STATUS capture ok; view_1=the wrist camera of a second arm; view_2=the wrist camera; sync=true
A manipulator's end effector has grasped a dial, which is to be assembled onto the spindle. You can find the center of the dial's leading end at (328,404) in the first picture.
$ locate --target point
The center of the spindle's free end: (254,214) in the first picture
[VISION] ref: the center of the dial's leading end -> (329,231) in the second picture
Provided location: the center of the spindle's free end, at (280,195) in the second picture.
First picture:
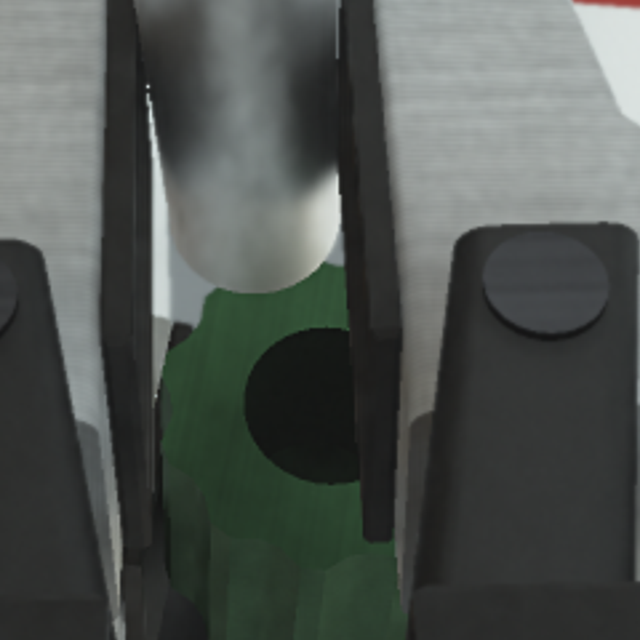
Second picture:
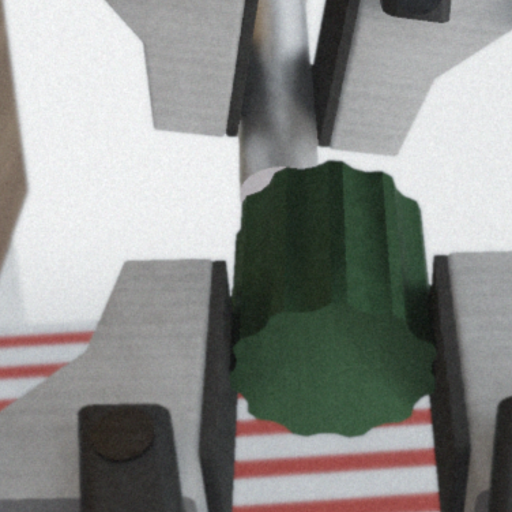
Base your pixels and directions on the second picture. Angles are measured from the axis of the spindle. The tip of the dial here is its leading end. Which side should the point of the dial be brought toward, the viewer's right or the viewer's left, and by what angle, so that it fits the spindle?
The viewer's left, 2°
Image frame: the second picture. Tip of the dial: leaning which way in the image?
Right
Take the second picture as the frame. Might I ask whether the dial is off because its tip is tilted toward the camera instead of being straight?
No
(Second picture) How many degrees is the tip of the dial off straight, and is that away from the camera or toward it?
5°, away from the camera
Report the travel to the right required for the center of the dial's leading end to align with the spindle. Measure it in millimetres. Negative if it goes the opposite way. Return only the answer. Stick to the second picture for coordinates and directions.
-4.7
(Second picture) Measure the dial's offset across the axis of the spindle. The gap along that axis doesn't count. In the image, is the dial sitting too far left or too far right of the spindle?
Right
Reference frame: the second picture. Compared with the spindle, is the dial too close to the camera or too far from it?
Too close
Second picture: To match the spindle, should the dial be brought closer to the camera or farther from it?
Farther
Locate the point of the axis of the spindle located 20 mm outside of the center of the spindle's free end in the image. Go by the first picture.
(266,361)
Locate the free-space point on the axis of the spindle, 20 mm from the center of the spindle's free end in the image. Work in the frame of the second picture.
(288,351)
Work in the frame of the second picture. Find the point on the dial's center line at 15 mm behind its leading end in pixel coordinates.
(332,351)
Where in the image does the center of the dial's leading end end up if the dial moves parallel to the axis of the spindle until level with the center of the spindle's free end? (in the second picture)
(323,155)
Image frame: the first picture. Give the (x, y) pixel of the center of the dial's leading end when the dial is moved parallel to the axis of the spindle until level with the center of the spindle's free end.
(326,329)
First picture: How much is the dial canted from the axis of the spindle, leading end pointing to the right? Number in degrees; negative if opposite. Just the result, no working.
4
